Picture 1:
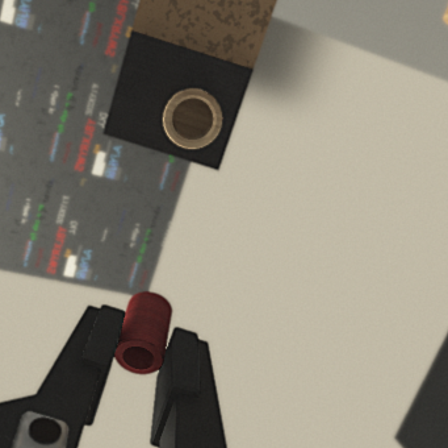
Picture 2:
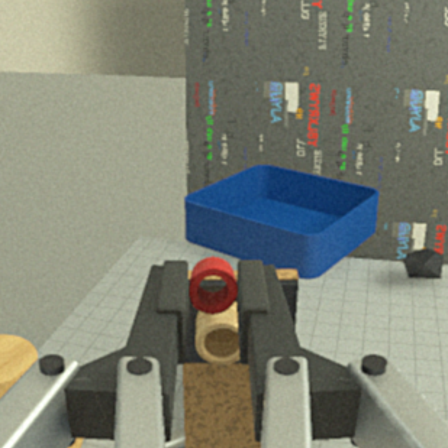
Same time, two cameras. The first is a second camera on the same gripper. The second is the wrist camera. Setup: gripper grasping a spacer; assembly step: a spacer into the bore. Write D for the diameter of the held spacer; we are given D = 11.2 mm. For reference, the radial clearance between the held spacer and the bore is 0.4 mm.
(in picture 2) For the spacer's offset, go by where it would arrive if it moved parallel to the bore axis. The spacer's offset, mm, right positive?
-2.4 mm
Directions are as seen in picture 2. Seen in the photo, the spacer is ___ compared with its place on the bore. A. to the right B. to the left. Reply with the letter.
B
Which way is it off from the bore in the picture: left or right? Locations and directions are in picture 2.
Left
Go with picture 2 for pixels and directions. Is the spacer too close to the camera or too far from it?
Too close
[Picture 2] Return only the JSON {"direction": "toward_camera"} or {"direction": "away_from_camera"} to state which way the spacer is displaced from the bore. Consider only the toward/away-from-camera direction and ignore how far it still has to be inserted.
{"direction": "toward_camera"}
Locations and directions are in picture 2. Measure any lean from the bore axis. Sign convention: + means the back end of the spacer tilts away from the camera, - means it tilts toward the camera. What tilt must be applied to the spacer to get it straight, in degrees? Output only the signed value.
+18
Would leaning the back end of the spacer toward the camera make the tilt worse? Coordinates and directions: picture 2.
Yes
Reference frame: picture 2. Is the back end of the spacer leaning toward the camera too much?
Yes
